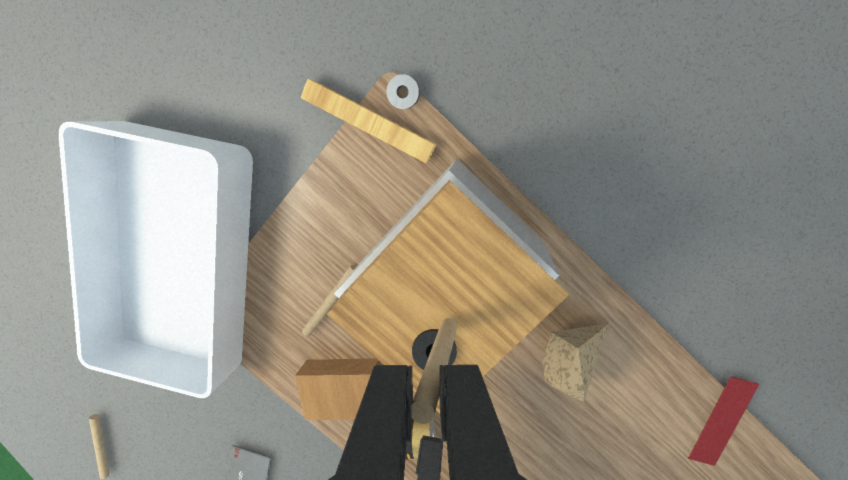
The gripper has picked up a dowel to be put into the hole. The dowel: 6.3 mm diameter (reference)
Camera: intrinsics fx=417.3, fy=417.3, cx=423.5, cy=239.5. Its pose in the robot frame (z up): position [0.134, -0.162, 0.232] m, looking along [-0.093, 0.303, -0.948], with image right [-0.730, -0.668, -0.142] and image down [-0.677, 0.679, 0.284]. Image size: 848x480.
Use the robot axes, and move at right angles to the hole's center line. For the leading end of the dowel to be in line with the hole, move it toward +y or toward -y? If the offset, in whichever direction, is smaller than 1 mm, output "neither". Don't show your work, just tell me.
+y

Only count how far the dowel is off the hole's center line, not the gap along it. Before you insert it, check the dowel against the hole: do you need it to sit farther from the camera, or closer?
Farther

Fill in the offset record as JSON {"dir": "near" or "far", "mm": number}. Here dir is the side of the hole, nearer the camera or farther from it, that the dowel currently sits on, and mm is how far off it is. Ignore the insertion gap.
{"dir": "near", "mm": 11}

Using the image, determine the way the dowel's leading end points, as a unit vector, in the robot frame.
[-0.10, 0.06, -0.99]

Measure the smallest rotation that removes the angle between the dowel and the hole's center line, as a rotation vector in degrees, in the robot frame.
[6, -6, -1]

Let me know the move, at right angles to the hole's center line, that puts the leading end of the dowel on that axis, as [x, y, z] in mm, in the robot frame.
[-3.4, 11.8, 1.9]

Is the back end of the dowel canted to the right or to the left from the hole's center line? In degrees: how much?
left, 8 degrees

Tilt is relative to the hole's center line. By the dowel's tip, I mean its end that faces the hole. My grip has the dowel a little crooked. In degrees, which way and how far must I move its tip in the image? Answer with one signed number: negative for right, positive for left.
8°
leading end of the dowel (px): (449, 325)
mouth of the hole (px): (434, 352)
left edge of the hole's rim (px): (425, 352)
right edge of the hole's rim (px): (443, 351)
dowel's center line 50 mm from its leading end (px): (427, 395)
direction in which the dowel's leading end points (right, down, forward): [0.18, -0.17, 0.97]
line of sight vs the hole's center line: 25 degrees
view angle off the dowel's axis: 23 degrees
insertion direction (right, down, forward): [0.03, -0.17, 0.98]

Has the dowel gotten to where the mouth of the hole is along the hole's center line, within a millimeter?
yes
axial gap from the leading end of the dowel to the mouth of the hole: 1 mm
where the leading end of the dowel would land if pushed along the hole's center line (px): (449, 325)
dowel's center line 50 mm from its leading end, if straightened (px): (454, 396)
